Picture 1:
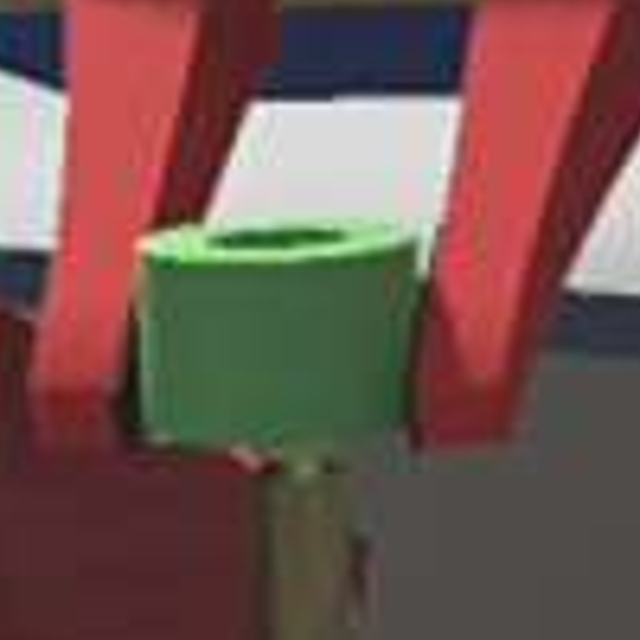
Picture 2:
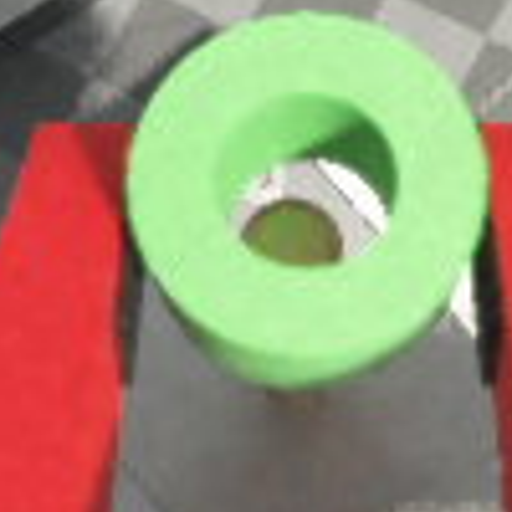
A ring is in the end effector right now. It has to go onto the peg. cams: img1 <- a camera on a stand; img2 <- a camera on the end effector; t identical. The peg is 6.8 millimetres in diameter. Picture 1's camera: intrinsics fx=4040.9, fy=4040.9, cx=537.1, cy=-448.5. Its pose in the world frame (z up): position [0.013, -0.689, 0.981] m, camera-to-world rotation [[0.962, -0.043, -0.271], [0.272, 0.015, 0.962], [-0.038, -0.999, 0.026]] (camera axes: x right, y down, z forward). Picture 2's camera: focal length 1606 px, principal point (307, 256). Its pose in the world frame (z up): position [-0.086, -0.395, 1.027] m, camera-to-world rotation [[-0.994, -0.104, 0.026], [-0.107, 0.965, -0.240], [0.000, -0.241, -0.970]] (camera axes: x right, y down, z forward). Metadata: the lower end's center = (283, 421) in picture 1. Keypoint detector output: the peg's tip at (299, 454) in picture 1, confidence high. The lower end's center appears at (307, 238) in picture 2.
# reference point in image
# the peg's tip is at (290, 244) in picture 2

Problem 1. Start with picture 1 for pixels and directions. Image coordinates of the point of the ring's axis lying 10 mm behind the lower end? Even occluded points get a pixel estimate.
(278, 277)

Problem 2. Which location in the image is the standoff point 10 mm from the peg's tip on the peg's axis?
(294, 310)

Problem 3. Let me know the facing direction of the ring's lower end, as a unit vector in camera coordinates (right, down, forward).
[0.04, 1.00, -0.03]

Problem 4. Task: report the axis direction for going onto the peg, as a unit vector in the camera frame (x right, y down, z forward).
[0.04, 1.00, -0.03]

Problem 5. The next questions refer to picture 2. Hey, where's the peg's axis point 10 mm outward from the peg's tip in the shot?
(288, 201)

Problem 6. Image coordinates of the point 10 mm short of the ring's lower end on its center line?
(307, 193)

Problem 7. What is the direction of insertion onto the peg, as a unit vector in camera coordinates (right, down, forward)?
[0.00, 0.24, 0.97]

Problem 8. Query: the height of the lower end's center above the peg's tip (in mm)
2.3 mm

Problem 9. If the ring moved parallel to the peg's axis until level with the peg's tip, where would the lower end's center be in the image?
(307, 247)

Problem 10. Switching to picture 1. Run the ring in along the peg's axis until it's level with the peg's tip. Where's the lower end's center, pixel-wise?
(284, 454)

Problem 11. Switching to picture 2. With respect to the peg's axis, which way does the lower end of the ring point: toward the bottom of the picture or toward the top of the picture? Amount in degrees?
0 degrees

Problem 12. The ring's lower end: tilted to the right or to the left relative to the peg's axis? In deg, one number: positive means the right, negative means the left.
0
